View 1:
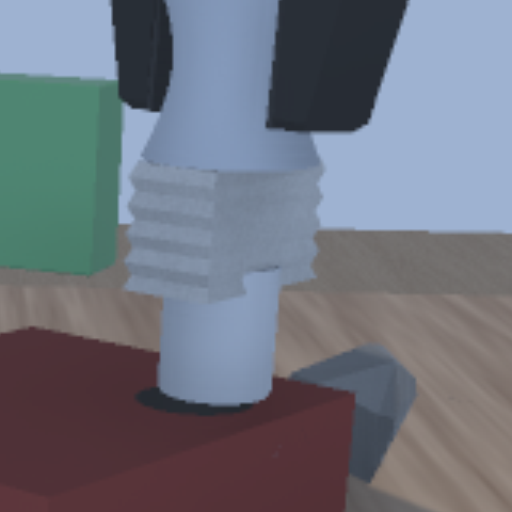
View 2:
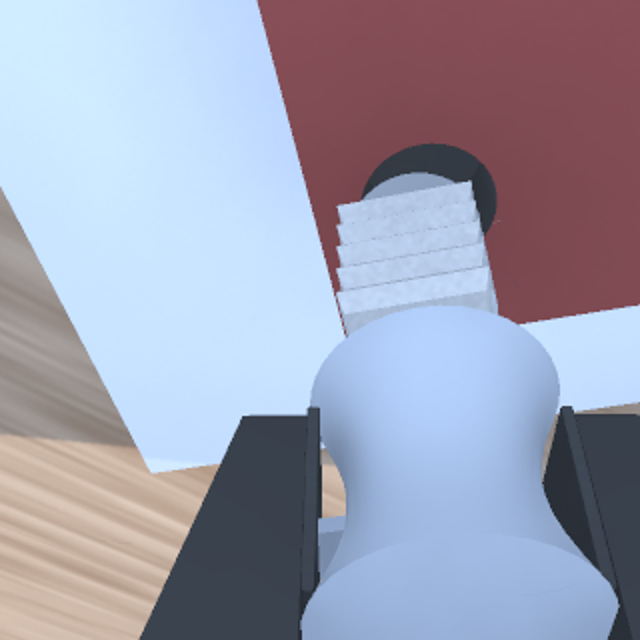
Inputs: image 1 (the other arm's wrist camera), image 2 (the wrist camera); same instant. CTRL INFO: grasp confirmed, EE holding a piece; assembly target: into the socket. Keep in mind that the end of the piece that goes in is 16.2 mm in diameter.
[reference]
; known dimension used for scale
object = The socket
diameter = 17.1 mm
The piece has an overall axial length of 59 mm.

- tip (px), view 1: (214, 390)
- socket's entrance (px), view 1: (194, 399)
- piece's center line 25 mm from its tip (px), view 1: (226, 216)
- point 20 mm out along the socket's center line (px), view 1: (203, 261)
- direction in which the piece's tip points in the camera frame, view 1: [-0.02, 0.94, 0.33]
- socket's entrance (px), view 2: (428, 207)
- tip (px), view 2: (415, 228)
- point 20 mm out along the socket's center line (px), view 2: (440, 302)
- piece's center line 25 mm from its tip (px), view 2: (428, 355)
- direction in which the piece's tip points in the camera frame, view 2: [0.00, -0.69, 0.72]
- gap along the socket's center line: 1.4 mm
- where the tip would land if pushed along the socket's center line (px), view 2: (414, 222)
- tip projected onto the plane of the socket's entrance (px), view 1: (213, 400)
